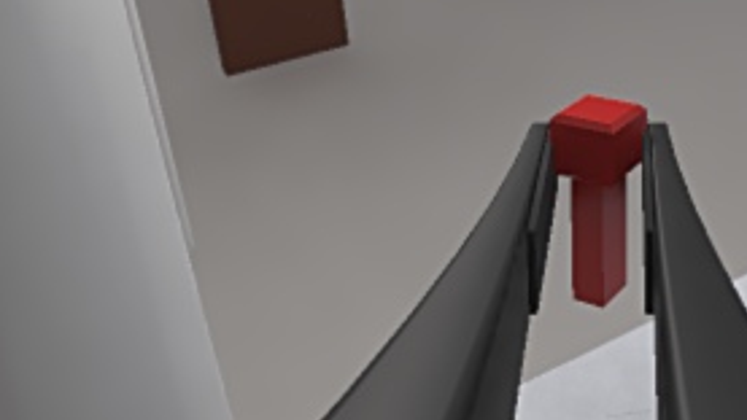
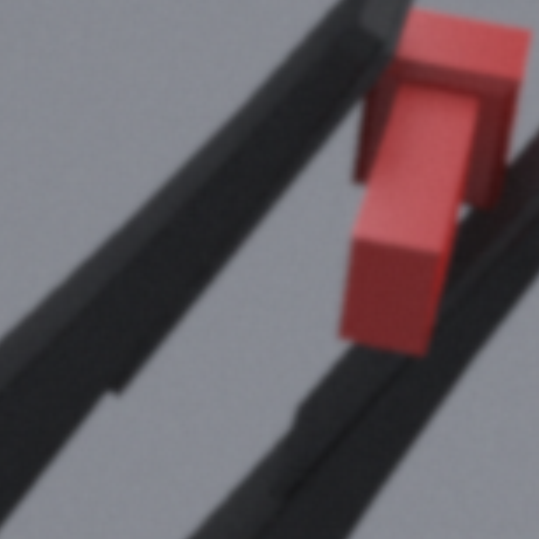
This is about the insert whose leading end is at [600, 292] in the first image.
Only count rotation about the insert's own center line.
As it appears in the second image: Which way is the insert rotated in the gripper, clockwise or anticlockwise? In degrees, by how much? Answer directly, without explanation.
anticlockwise, 28°
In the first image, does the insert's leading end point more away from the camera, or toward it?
away
